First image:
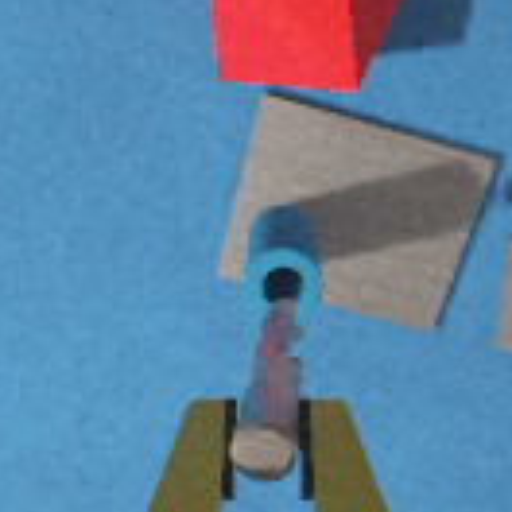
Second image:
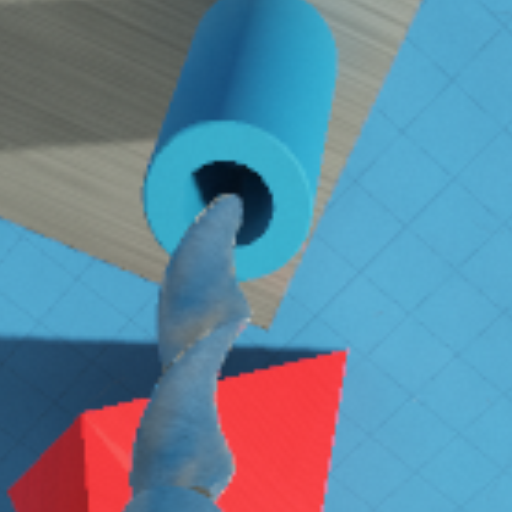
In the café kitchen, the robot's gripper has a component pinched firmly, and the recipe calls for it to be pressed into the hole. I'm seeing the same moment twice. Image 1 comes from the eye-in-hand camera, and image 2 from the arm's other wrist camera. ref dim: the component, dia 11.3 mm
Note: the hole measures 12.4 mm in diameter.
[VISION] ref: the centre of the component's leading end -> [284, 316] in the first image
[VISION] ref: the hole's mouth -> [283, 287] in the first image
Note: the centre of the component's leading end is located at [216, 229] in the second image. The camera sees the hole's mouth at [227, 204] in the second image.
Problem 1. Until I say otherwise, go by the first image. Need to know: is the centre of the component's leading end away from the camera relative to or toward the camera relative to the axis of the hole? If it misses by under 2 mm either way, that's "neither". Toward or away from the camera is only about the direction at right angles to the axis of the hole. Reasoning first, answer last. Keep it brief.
The first image: leading end at [284, 316], hole at [283, 287]
The second image: leading end at [216, 229], hole at [227, 204]
Let g be the gap along the axis, d the offset away from the first image's camera, and s the offset to the right in the first image
s ≈ -0.1 mm
In the first image it looks 7.9 mm out along the axis: 0.31 g + 0.95 d = 7.9
In the second image it looks 3.2 mm out along the axis: 0.43 g - 0.89 d + 0.16 s = 3.2
Solving: g = 14.7 mm, d = 3.5 mm
Answer: Away
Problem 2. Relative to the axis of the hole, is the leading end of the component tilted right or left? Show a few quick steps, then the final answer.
Leading end at [284, 316]
50 mm back along its center line: [276, 369]
If it were straight, that would be at [287, 394]
The difference has a component of 10.2 px left
At about 4.52 px/mm, that's 10.2 / 4.52 = 2.3 mm
Its rear end leans asin(2.3 / 50) = 3° that way, so its leading end points right
Answer: Right
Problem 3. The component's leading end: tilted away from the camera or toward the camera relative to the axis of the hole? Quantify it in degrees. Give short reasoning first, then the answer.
If it were straight, the component would be seen about 20° from end-on
It's seen about 14° from end-on
Its rear end leans 20 - 14 = 6° toward the camera, so its leading end points away from the camera
Answer: Away, 6°
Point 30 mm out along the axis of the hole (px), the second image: [198, 313]
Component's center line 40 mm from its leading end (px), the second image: [187, 431]
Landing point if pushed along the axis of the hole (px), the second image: [229, 180]
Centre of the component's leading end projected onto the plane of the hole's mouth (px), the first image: [283, 299]
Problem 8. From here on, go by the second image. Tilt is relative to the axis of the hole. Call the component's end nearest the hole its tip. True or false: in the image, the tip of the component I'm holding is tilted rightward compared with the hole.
False
